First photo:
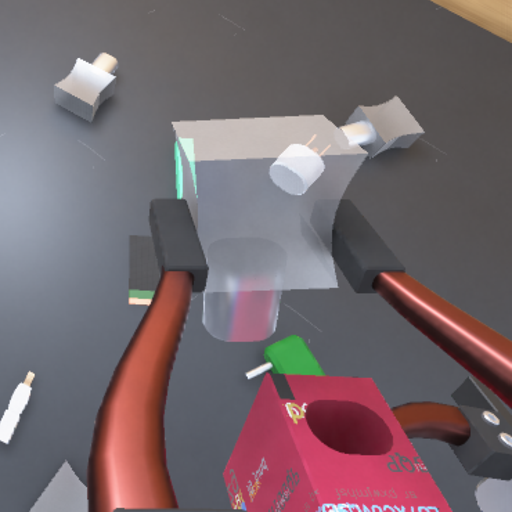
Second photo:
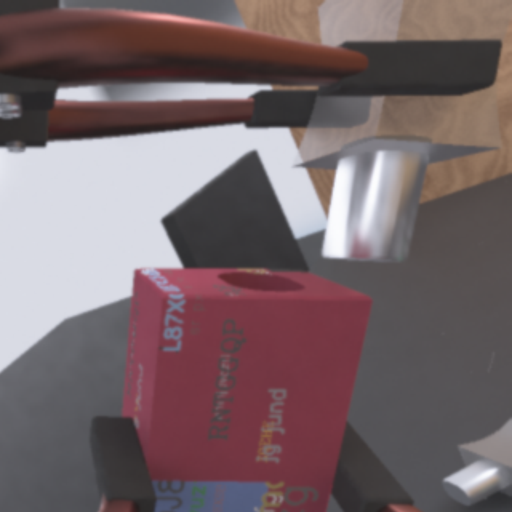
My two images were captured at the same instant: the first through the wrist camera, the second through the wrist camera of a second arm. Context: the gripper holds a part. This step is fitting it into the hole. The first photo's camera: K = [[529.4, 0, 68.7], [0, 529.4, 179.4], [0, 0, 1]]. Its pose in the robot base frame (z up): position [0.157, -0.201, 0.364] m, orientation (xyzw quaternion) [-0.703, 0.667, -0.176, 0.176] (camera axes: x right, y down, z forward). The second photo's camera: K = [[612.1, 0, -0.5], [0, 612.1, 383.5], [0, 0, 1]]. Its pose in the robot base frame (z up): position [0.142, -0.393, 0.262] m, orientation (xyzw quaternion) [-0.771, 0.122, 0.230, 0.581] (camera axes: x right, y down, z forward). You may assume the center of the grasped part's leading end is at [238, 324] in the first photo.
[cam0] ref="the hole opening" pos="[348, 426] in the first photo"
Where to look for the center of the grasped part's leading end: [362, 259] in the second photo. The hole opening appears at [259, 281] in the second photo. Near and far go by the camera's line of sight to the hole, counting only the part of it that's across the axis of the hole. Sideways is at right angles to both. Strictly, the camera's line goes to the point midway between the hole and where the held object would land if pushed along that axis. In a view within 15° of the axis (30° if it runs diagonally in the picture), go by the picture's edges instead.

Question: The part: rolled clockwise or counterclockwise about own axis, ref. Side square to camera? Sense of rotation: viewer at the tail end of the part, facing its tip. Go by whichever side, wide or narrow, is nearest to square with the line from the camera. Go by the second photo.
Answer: Counterclockwise

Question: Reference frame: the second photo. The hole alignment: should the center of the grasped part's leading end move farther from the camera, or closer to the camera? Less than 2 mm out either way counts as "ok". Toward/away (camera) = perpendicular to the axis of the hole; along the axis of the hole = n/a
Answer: Closer

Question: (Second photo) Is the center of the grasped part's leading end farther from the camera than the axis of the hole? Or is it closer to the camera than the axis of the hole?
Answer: Farther

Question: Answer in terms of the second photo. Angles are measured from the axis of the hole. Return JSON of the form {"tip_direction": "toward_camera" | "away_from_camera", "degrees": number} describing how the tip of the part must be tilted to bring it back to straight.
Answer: {"tip_direction": "away_from_camera", "degrees": 9}

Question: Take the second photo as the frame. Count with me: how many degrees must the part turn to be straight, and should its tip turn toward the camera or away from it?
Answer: 9 degrees, away from the camera.
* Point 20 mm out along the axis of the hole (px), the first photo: [381, 369]
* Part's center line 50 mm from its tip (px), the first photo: [257, 163]
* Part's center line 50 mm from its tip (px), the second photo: [410, 13]
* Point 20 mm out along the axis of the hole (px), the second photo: [275, 174]
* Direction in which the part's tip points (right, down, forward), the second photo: [-0.08, 0.97, 0.21]
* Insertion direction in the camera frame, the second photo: [0.00, 0.94, 0.35]
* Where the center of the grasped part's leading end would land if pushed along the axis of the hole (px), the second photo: [360, 266]
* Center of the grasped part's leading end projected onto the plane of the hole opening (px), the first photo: [236, 328]

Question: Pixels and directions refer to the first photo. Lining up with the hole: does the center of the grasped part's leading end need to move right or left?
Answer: Right
